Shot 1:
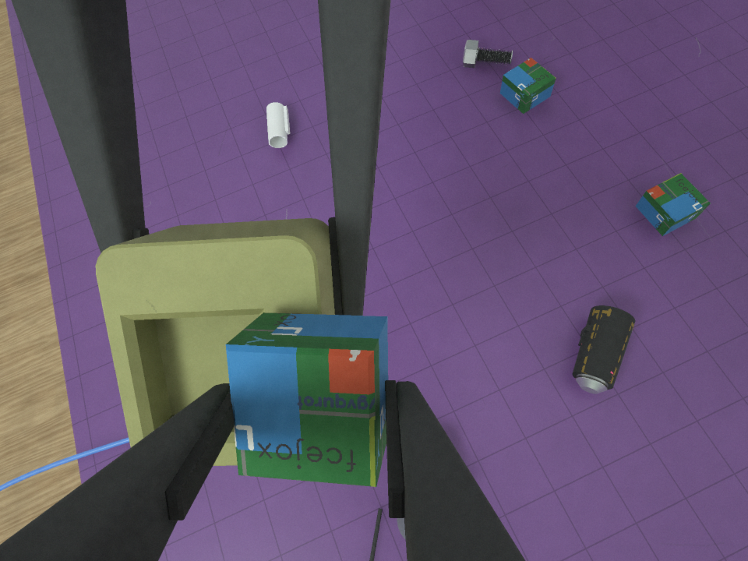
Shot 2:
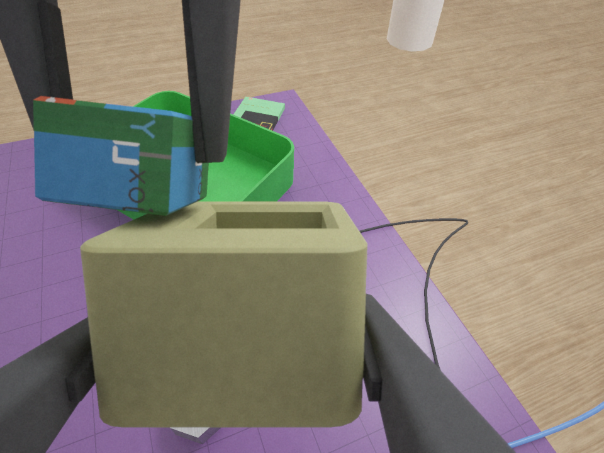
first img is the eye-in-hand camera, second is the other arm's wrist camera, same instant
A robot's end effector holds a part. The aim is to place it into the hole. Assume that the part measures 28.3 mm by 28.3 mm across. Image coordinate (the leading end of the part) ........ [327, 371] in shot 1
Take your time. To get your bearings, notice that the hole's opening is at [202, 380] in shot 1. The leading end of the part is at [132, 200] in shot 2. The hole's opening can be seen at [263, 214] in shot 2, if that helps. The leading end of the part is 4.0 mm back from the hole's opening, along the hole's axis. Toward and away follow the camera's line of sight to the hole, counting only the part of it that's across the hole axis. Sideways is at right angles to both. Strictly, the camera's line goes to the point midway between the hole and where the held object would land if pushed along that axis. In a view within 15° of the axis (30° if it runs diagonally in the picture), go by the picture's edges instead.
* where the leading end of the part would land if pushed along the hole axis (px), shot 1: [330, 364]
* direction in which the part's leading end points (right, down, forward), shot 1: [0.15, -0.25, 0.96]

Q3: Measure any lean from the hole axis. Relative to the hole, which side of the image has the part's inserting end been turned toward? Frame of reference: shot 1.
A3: Right

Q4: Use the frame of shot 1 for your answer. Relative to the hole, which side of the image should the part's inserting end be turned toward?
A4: Left

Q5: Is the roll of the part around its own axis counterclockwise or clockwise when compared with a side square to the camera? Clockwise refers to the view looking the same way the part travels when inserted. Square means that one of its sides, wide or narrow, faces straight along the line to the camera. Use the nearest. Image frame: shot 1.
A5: counterclockwise
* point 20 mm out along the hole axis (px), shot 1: [165, 422]
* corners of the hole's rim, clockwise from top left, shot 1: [129, 322], [257, 316], [271, 434], [151, 438]
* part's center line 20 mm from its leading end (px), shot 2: [135, 115]
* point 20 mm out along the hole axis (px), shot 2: [262, 132]
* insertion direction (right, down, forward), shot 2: [0.00, 0.98, 0.20]
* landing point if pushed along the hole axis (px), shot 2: [134, 216]

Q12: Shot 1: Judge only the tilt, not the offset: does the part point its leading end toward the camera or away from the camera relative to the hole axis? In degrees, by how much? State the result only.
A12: toward, 3.8°

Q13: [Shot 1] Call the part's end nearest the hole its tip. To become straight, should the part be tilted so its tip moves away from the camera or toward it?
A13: It should be tilted so its tip moves away from the camera.

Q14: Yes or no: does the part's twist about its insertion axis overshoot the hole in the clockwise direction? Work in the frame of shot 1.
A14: Yes

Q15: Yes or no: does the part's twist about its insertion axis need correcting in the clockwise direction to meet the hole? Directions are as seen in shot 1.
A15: No

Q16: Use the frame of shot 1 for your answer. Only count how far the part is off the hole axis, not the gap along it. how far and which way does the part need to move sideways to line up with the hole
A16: 24.4 mm left

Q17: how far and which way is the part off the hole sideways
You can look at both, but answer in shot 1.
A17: 24.4 mm right

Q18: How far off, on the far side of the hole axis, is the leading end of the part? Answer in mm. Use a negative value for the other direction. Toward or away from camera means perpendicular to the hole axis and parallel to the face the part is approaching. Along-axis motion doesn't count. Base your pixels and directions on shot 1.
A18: -20.3

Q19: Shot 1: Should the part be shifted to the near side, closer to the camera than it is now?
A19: No
